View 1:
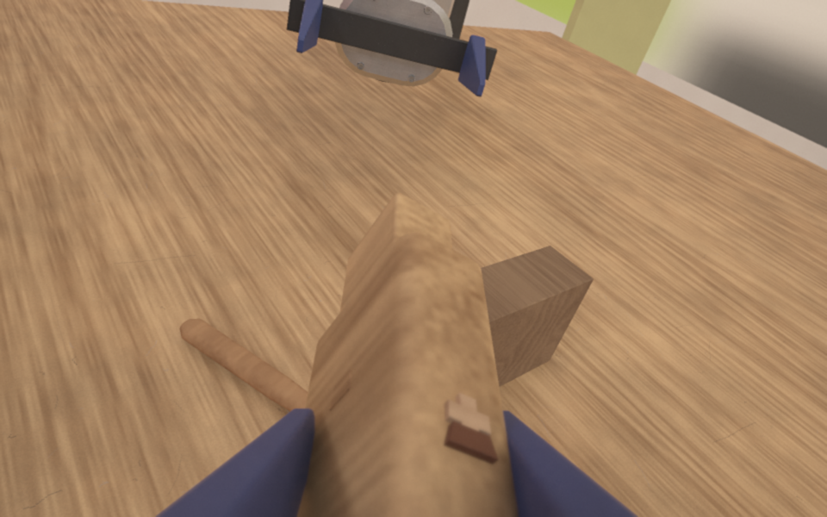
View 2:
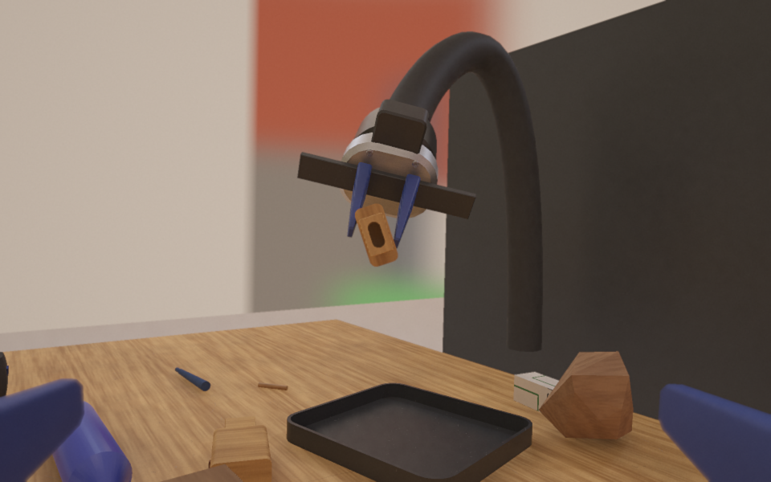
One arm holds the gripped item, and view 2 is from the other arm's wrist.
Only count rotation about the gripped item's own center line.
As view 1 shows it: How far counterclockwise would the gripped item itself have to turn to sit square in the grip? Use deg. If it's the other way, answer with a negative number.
32
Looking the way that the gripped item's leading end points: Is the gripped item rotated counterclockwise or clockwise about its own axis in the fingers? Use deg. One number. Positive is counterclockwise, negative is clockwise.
-32
